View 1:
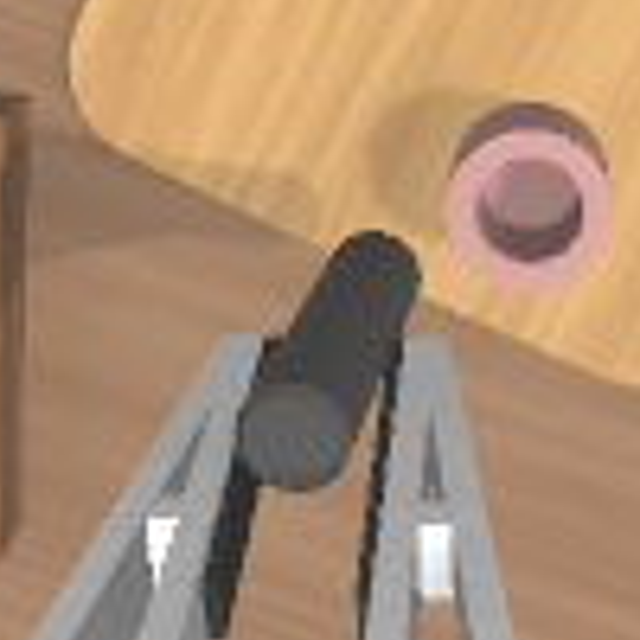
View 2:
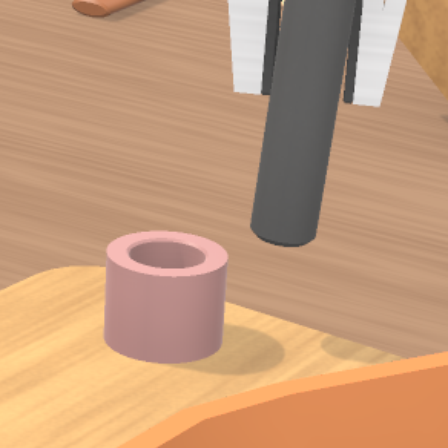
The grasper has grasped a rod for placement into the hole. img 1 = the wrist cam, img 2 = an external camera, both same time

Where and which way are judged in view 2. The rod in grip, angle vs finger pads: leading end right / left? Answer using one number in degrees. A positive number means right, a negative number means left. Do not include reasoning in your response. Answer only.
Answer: -4

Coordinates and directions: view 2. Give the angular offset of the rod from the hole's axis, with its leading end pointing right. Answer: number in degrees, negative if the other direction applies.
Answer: -4

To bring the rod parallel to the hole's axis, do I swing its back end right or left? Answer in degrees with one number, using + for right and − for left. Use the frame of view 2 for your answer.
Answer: -4

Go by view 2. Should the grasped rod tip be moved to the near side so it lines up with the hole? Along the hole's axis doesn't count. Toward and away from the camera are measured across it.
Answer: Yes

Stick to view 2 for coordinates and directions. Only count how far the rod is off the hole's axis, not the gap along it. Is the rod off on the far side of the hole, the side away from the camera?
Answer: Yes
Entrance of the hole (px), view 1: [529, 212]
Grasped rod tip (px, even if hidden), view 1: [375, 272]
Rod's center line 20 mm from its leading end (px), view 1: [341, 340]
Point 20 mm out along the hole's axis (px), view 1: [529, 272]
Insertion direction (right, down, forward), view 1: [0.01, -0.22, 0.98]
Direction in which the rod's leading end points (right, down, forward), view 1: [0.09, -0.22, 0.97]
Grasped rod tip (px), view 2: [282, 236]
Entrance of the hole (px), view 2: [167, 253]
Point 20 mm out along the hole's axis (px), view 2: [174, 118]
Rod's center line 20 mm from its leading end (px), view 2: [303, 105]
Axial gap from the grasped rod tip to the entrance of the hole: 2 mm
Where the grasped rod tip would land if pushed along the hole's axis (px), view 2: [281, 249]
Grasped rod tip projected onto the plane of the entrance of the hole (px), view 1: [377, 266]
